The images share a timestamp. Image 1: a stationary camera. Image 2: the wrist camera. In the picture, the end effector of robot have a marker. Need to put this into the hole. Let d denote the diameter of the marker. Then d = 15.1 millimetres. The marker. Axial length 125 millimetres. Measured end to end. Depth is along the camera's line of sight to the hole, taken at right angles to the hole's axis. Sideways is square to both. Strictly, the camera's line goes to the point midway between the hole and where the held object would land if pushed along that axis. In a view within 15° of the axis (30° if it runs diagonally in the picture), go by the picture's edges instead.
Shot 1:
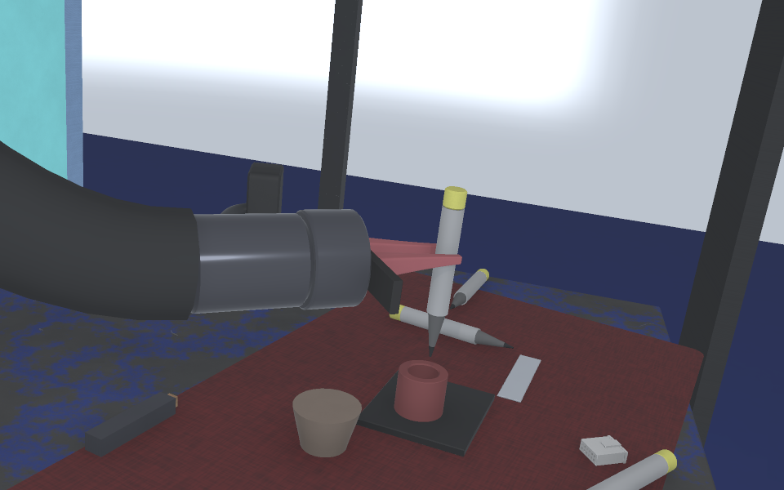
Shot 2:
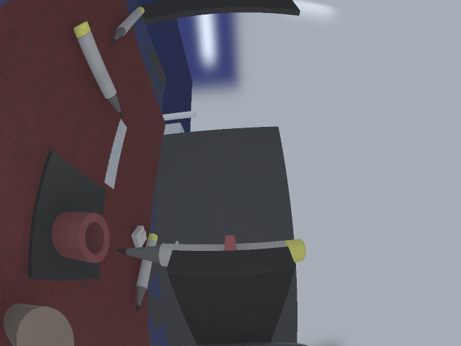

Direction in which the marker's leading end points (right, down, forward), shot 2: [-1.00, 0.03, -0.01]
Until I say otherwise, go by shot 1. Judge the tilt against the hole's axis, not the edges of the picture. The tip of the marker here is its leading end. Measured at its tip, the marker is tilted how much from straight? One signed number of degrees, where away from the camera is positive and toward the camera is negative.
+2°
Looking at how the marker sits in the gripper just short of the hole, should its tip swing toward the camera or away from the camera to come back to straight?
Its tip should swing 2° toward the camera.
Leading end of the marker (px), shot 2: (117, 250)
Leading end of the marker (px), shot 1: (430, 356)
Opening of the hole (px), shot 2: (96, 238)
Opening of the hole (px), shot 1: (423, 371)
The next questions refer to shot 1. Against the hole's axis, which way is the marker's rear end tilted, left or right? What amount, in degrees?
Right, 1 deg
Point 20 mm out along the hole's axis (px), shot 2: (117, 239)
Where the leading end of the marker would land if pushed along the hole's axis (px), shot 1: (427, 376)
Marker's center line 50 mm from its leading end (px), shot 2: (184, 255)
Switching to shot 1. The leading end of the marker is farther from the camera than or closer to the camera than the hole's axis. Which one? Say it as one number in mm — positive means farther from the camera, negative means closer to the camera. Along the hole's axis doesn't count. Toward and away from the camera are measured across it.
-8.1
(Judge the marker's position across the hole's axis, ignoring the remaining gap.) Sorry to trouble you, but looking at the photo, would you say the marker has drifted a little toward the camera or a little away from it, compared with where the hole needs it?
toward
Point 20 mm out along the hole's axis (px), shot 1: (426, 346)
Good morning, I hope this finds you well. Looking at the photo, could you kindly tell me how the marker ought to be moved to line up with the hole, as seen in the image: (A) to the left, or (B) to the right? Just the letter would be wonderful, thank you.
A
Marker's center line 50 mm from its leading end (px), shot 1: (440, 292)
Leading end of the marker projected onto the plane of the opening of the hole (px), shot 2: (99, 248)
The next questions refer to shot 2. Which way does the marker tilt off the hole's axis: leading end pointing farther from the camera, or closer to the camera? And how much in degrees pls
Closer, 1 deg
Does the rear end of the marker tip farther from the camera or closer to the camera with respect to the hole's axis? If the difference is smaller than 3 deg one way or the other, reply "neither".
neither
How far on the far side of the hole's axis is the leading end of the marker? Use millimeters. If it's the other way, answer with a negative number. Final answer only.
4.9
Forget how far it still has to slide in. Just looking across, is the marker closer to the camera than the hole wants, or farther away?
farther away
